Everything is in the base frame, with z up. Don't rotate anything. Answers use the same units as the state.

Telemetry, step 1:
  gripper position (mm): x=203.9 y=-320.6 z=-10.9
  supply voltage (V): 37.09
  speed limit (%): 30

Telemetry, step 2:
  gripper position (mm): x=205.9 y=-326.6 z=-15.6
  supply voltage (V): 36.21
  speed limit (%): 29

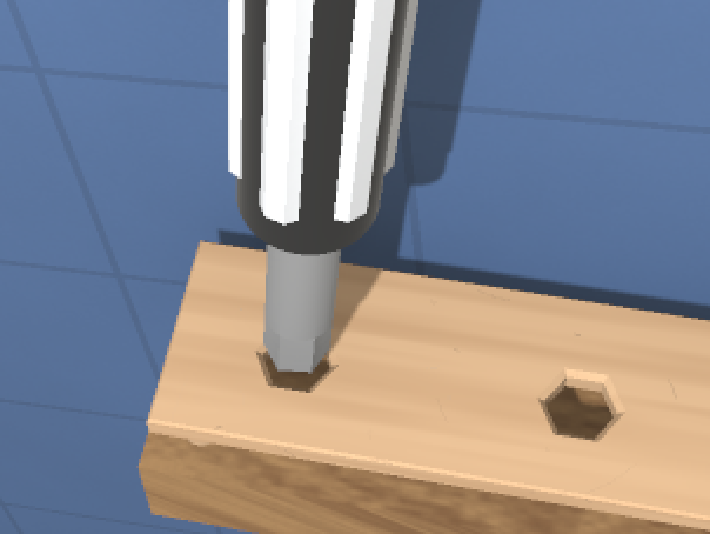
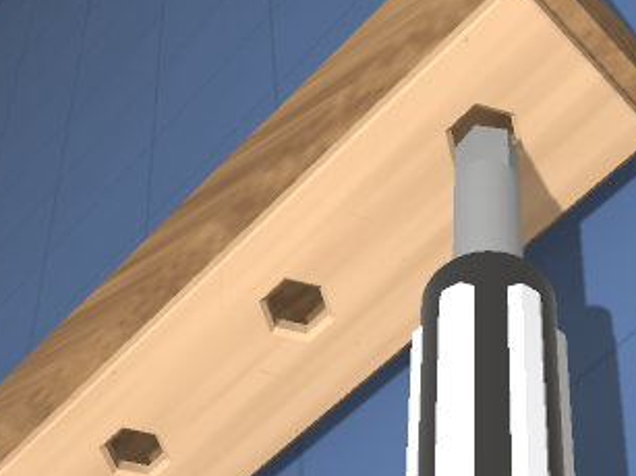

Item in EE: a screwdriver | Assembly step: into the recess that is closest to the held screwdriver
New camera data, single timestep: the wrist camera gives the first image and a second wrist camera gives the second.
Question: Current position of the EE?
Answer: x=205.9 y=-326.6 z=-15.6
